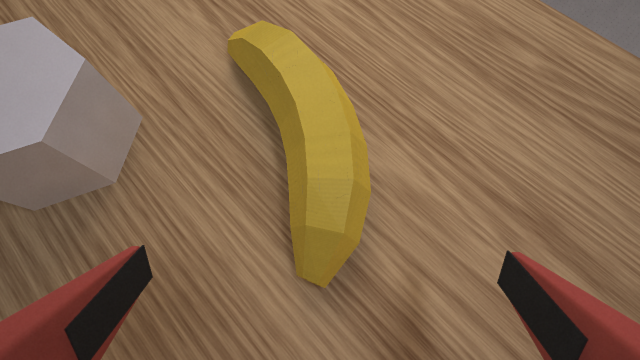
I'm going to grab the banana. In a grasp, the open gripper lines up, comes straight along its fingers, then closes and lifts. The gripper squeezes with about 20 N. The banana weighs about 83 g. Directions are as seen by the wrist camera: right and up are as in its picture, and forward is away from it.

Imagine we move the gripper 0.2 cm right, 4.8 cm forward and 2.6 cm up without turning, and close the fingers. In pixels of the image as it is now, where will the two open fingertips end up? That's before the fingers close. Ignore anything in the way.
(213, 175) and (441, 177)

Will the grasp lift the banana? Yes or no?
Yes
